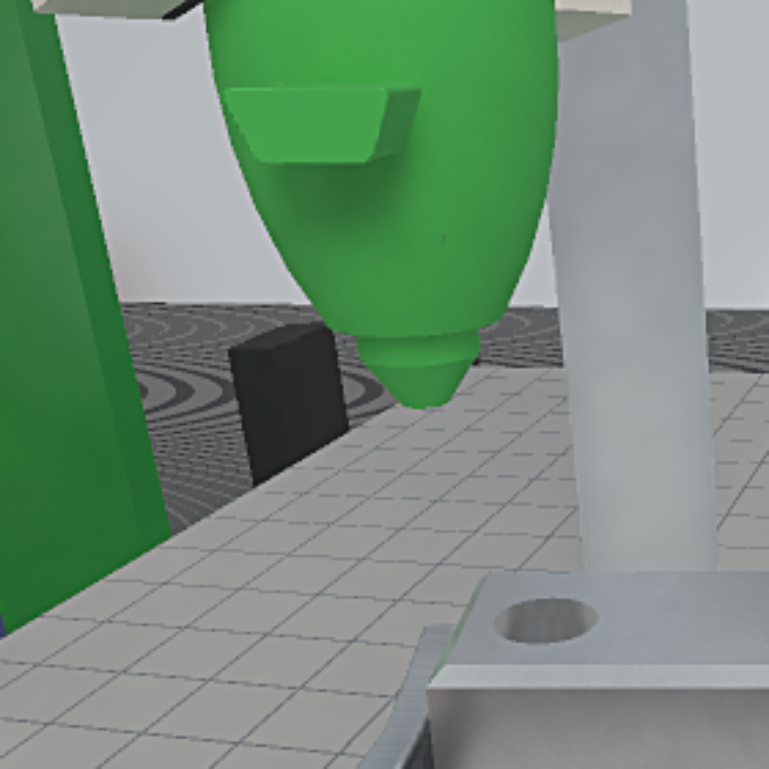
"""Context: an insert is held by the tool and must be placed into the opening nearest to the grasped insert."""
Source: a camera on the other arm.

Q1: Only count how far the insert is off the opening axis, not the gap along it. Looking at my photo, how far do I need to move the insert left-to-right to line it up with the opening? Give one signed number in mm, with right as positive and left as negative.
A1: +9.1 mm

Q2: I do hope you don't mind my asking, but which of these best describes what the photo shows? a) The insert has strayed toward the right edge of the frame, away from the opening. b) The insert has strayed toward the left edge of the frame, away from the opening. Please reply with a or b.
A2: b

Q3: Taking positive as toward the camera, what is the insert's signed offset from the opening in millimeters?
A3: +5.8 mm
